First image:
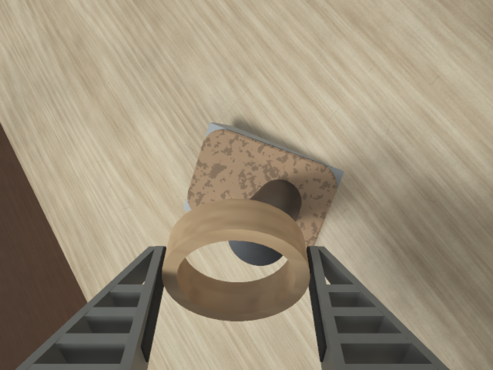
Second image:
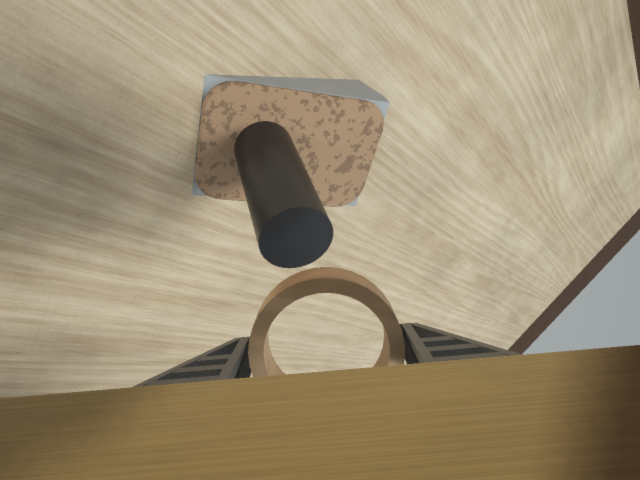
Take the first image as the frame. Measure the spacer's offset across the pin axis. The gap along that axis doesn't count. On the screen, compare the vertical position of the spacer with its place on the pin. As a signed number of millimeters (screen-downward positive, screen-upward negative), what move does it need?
+6.1 mm
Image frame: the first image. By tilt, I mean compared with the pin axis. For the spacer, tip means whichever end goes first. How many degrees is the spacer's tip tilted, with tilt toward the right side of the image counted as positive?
-11°
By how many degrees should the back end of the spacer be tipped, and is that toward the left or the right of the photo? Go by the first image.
11°, toward the left.
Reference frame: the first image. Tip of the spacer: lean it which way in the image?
Right
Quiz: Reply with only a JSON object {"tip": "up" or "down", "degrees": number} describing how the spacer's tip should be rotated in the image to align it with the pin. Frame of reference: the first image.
{"tip": "down", "degrees": 29}
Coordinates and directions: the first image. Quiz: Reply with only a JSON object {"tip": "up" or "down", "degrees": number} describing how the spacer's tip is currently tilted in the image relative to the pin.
{"tip": "up", "degrees": 29}
